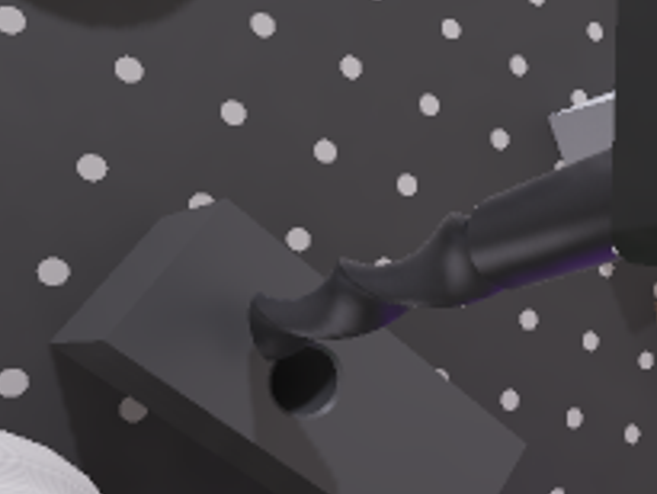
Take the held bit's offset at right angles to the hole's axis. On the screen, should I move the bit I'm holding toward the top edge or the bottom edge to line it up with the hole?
bottom
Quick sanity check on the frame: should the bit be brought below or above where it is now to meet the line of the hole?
Below
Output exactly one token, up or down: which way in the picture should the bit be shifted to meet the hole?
down
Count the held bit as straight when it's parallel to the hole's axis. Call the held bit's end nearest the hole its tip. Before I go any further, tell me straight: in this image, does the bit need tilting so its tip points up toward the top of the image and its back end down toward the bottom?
Yes
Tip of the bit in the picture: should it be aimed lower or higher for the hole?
higher
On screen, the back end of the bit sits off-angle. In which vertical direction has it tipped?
Up
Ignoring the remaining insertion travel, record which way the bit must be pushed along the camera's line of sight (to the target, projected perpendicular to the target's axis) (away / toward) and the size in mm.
Away, 8.7 mm
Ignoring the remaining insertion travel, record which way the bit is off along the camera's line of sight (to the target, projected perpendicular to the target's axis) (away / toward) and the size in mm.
Toward, 8.7 mm
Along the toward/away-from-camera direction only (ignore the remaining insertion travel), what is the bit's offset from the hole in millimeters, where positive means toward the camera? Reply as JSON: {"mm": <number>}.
{"mm": 8.7}
